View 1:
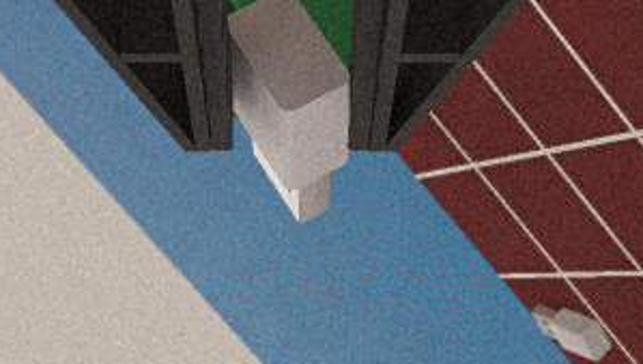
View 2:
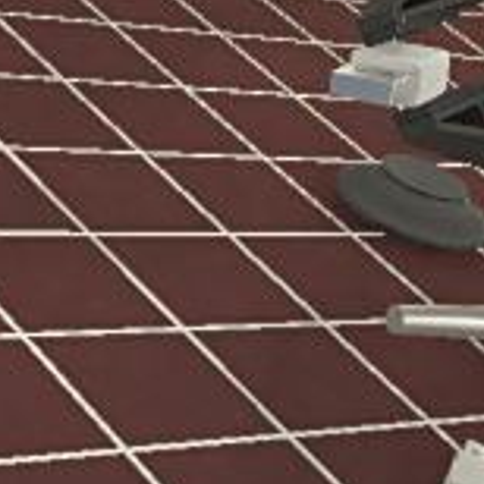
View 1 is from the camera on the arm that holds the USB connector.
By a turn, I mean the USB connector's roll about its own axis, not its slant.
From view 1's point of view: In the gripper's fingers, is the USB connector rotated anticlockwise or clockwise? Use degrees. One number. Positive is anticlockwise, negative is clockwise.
30
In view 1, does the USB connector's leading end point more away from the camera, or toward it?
Away
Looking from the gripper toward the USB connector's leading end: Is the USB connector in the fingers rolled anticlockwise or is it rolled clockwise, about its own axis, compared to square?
Anticlockwise
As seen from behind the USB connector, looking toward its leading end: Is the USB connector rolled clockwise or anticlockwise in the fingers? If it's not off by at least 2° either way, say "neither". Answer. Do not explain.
Anticlockwise
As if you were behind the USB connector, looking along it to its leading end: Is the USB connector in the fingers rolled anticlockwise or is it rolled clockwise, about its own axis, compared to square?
Anticlockwise
